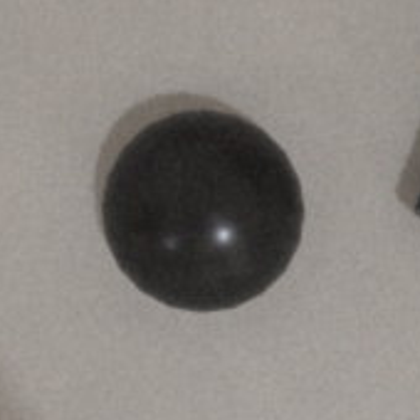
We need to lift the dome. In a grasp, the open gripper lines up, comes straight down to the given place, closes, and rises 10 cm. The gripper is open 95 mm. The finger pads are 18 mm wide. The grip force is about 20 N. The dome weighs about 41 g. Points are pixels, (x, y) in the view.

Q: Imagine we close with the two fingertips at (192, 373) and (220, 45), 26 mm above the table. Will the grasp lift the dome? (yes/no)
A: no
